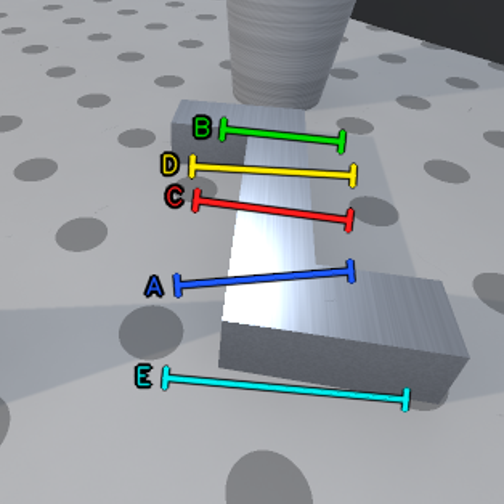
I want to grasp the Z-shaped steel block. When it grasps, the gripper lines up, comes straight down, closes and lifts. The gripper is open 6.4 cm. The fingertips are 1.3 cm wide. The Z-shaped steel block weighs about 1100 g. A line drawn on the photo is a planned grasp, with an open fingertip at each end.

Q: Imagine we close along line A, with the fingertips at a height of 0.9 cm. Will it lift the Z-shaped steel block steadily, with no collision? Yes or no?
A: No
